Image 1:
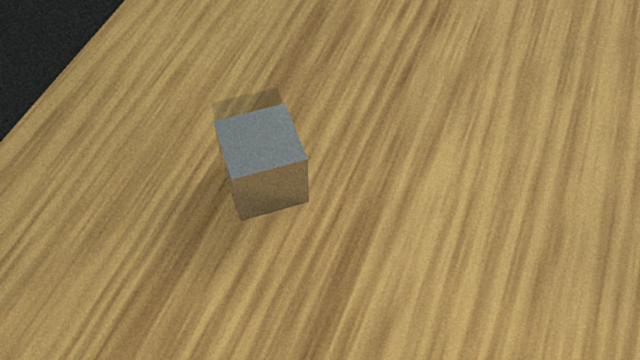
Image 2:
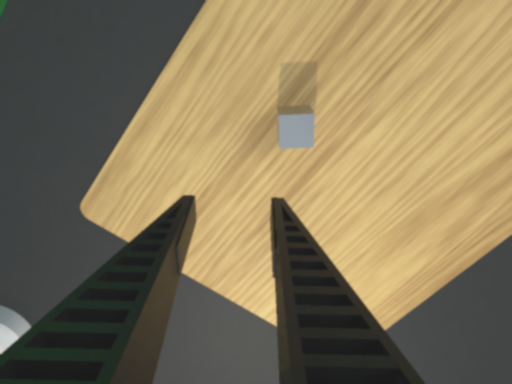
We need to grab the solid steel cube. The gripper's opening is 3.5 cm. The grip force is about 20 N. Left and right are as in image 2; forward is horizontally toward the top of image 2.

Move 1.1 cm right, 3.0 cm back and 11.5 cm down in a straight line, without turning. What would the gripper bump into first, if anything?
Nothing
